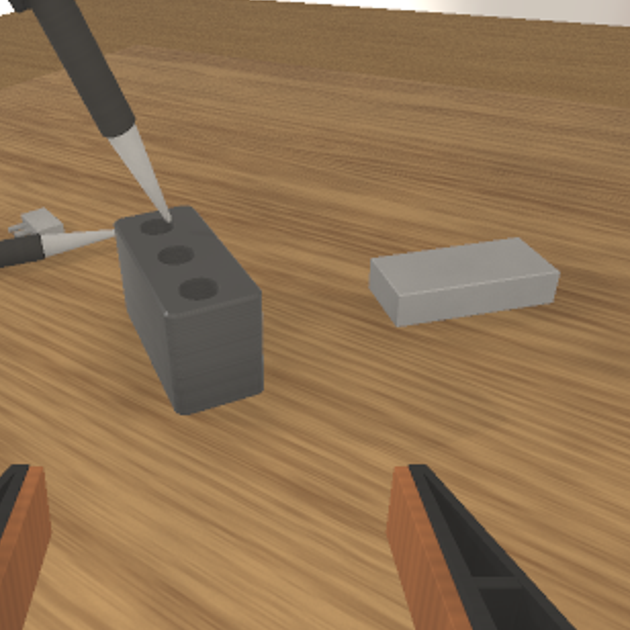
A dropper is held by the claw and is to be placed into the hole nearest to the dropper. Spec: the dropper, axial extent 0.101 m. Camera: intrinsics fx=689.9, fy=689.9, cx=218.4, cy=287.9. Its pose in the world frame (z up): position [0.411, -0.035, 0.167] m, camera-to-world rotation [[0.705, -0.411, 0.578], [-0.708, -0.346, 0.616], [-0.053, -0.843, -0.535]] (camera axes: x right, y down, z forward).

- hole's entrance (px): (156, 226)
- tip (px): (169, 220)
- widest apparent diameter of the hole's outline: 36 px
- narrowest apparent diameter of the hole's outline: 16 px
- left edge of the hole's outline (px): (139, 228)
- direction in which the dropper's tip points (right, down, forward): [0.37, 0.72, 0.59]
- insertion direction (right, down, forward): [0.05, 0.84, 0.54]
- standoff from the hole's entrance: 5 mm
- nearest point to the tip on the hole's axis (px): (155, 215)
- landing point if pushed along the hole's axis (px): (170, 231)
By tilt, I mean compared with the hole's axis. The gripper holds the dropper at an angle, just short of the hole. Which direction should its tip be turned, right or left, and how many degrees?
Left, 20 degrees
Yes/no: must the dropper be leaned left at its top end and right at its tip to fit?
no
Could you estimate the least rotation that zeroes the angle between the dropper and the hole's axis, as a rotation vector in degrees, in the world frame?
[9, 18, 0]
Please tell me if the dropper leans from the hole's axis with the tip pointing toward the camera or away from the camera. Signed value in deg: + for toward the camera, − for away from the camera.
-5
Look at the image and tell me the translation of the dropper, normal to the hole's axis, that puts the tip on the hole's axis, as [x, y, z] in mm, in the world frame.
[-0.6, 7.3, 0.0]
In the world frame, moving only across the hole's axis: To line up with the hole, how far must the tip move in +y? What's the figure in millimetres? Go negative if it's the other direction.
7
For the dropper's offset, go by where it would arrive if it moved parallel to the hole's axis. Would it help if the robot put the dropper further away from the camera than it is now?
Yes
